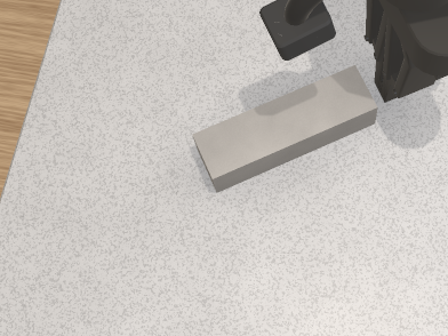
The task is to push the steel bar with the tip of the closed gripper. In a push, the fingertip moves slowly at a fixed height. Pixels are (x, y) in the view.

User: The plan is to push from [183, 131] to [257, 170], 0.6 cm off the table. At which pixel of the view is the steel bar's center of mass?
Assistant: [286, 128]

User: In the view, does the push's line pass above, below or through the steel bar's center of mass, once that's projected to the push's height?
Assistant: Below it

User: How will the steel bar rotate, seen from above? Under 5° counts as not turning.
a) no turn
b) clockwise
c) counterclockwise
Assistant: c
